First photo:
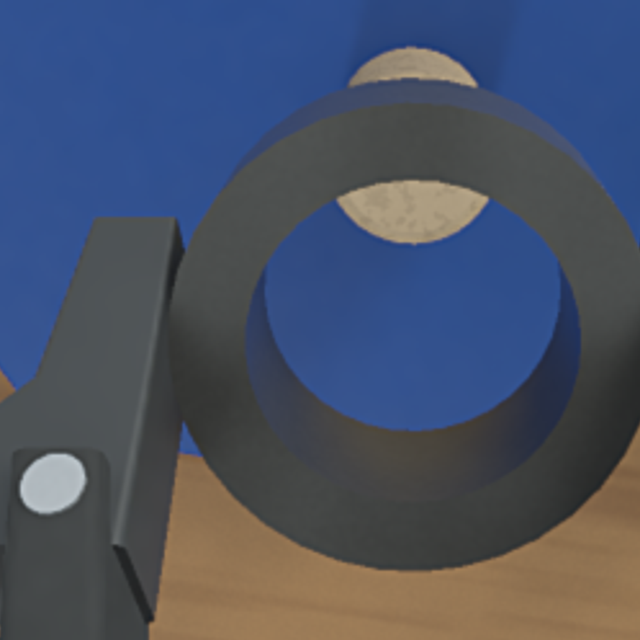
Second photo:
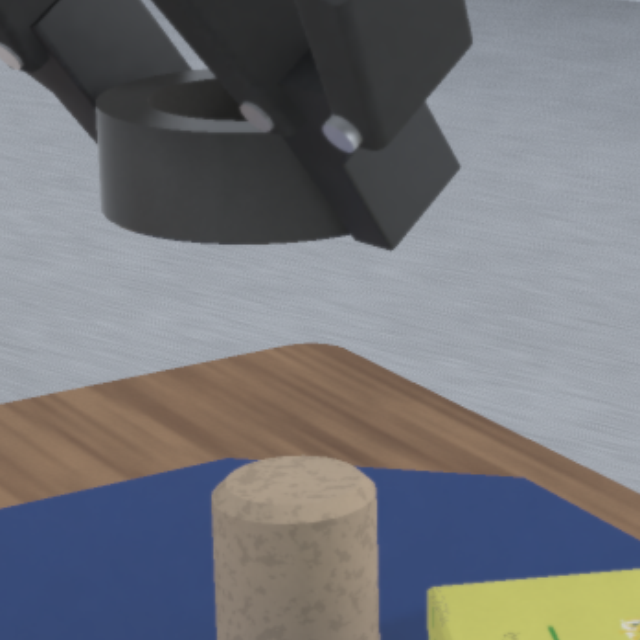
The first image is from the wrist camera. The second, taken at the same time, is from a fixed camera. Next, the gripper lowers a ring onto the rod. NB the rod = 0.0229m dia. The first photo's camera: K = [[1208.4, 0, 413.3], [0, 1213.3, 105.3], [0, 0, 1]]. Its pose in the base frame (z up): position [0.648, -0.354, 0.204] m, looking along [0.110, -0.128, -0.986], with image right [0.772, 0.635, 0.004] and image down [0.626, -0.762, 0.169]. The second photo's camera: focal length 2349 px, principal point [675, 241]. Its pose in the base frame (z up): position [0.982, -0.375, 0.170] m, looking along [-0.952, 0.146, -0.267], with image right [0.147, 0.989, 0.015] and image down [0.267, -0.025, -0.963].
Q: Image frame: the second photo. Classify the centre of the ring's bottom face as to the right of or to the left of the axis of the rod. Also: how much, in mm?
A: 3 mm left
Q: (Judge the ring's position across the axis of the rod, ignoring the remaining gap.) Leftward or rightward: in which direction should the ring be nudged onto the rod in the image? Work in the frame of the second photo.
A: Rightward
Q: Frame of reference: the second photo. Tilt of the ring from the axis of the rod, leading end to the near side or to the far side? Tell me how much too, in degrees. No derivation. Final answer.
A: 0 deg
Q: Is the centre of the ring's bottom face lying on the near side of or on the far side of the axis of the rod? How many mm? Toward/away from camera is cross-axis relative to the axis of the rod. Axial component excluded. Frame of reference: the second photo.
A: 2 mm to the near side
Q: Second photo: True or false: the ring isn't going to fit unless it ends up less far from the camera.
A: False
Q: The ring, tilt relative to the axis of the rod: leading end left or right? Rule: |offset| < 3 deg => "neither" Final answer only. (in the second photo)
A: neither
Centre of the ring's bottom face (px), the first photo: [412, 291]
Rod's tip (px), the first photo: [412, 162]
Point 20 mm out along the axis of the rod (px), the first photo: [412, 200]
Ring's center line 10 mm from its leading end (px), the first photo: [413, 326]
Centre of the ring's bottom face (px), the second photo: [262, 203]
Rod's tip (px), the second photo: [293, 479]
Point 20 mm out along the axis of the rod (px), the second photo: [289, 343]
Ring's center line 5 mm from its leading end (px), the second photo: [260, 166]
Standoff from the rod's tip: 41 mm
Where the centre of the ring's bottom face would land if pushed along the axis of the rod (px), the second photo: [271, 486]
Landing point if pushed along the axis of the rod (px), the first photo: [411, 191]
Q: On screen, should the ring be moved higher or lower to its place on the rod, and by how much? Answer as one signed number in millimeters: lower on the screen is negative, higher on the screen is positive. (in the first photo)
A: +4 mm
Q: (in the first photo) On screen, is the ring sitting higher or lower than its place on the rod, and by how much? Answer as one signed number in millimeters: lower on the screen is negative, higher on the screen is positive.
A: -4 mm
